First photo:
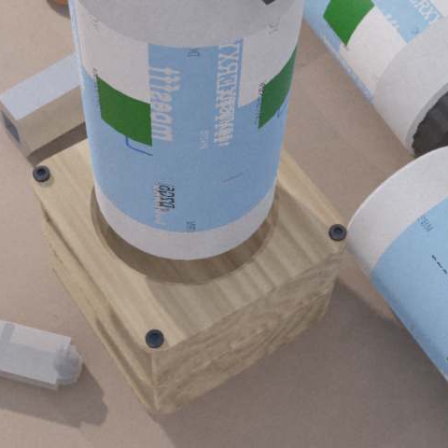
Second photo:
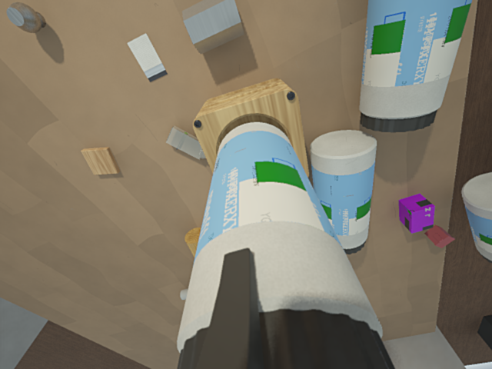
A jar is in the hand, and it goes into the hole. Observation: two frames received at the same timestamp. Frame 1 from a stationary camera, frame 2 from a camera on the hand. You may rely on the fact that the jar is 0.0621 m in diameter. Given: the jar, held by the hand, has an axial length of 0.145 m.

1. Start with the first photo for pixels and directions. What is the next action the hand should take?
It's lined up and straight, so guide it straight in.
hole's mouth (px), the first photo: (184, 202)
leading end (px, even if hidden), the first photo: (185, 184)
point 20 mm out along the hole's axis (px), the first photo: (185, 170)
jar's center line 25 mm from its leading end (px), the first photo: (185, 141)
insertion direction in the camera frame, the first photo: [-0.02, 0.46, 0.89]
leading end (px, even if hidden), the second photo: (255, 158)
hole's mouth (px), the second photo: (254, 152)
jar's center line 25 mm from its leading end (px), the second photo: (257, 174)
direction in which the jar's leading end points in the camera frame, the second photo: [-0.02, -0.56, 0.83]
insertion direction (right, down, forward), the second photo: [-0.02, -0.56, 0.83]
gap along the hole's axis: 12.0 mm
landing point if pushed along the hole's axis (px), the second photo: (254, 152)
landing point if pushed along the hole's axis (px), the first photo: (185, 202)
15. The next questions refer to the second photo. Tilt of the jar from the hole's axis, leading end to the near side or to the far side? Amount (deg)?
0 degrees
